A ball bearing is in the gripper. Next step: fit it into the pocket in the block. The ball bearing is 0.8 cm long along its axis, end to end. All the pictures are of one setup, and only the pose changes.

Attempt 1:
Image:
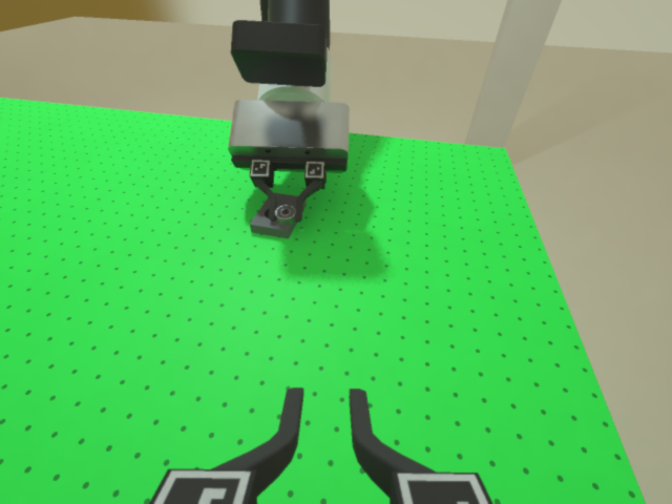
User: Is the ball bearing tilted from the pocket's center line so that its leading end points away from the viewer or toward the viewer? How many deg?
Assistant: away, 7°
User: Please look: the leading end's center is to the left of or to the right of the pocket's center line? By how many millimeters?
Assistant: right, 9.6 mm
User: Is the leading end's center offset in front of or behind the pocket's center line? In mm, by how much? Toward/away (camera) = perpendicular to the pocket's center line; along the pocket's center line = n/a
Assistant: in front, 10.7 mm
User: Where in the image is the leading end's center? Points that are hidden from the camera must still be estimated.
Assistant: [286, 218]
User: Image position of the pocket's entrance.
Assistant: [274, 213]
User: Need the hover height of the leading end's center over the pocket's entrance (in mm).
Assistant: 1.3 mm

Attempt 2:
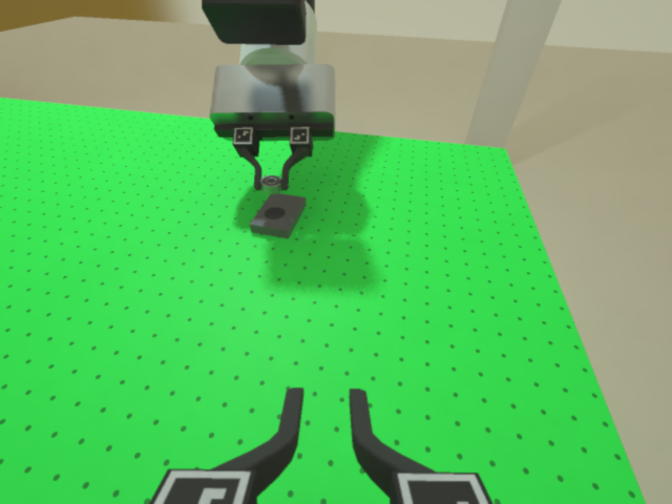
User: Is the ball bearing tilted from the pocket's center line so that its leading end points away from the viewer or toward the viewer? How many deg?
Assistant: away, 1°
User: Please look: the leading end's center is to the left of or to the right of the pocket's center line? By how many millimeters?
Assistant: right, 0.4 mm
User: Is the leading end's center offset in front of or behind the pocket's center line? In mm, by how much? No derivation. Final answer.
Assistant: behind, 1.9 mm
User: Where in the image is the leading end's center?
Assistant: [271, 188]
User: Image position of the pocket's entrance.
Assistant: [274, 213]
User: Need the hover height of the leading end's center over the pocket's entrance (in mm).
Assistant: 24.5 mm

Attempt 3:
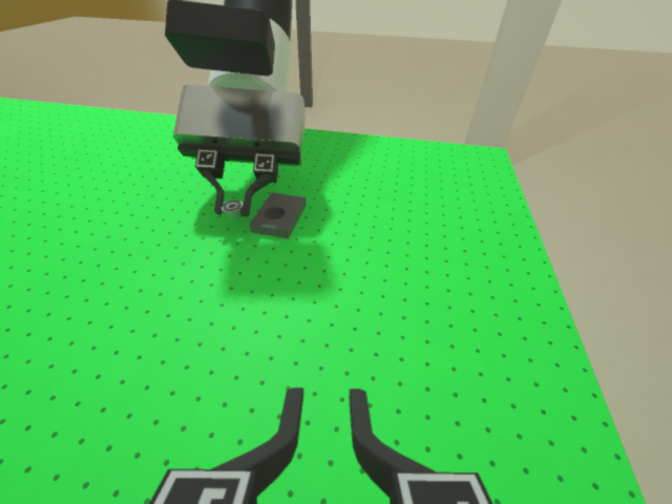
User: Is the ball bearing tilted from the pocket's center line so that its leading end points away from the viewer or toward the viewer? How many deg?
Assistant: toward, 3°
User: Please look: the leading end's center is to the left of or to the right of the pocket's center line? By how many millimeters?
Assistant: left, 33.4 mm
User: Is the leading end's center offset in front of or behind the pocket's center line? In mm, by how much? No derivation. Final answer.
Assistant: in front, 3.5 mm
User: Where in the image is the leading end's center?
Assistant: [234, 213]
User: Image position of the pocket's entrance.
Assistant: [274, 213]
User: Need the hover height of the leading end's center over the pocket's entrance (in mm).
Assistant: 8.8 mm
